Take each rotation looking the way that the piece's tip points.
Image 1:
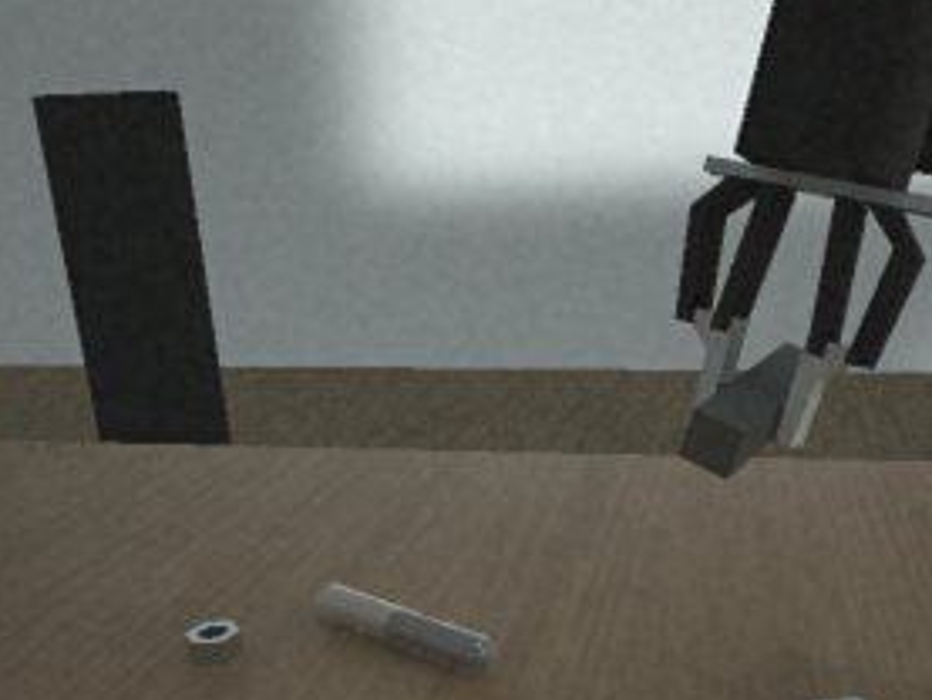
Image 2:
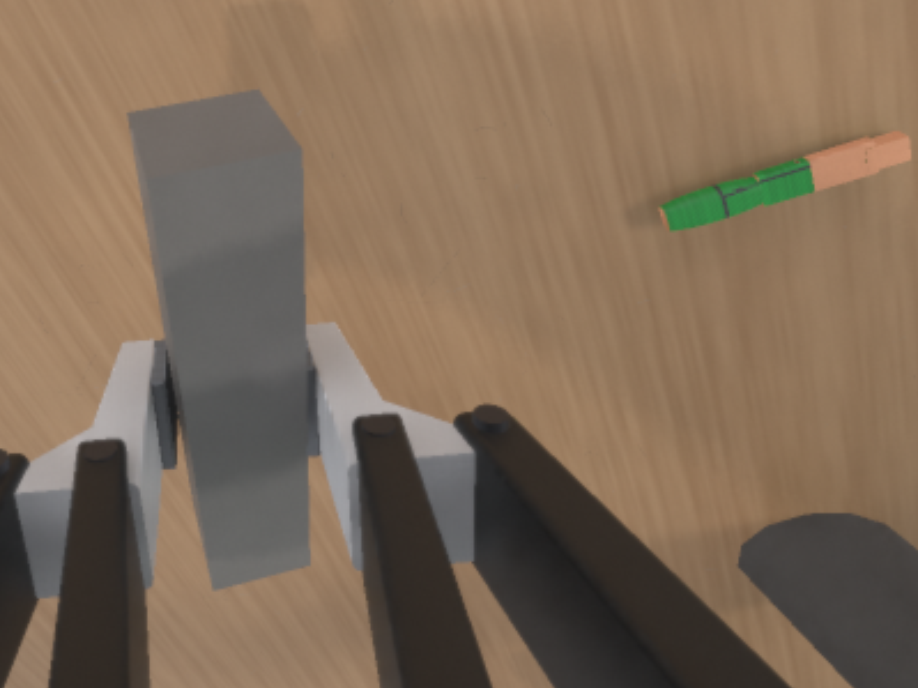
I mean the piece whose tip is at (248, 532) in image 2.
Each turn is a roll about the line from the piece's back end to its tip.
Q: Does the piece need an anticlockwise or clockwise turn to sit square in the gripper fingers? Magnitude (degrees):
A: 10 deg clockwise
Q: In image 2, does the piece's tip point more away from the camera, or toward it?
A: away
